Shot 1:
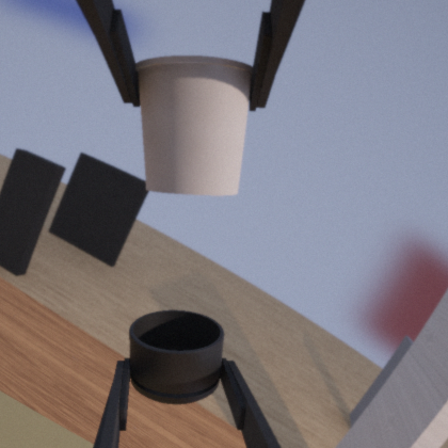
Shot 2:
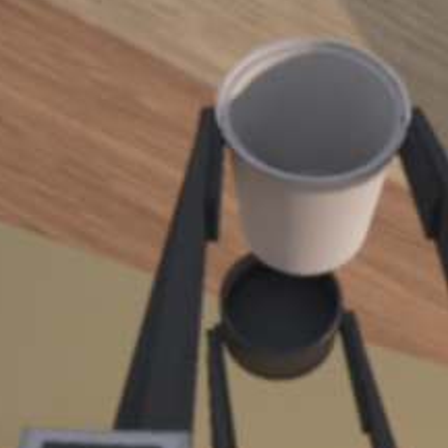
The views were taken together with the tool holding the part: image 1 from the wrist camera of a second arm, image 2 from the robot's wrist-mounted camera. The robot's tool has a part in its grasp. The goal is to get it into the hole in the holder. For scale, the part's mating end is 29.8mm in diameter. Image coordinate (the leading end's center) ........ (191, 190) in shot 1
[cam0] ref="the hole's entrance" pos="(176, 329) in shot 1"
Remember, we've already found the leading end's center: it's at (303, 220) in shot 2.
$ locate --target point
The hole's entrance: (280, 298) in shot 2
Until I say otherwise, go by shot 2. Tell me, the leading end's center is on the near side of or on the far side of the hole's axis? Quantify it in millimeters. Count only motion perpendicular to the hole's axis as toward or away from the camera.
4.7 mm to the near side
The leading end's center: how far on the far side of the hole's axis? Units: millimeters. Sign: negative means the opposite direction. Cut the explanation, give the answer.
-4.7
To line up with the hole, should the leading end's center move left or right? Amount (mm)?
4.3 mm left
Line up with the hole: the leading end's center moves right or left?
Left
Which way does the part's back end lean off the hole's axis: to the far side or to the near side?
Far side
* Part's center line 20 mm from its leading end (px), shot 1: (193, 130)
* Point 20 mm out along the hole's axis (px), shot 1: (178, 280)
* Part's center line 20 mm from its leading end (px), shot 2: (308, 168)
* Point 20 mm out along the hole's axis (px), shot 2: (282, 267)
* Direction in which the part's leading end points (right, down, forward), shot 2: [0.00, 0.65, 0.76]
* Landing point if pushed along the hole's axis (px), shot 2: (294, 313)
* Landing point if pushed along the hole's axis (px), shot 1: (186, 335)
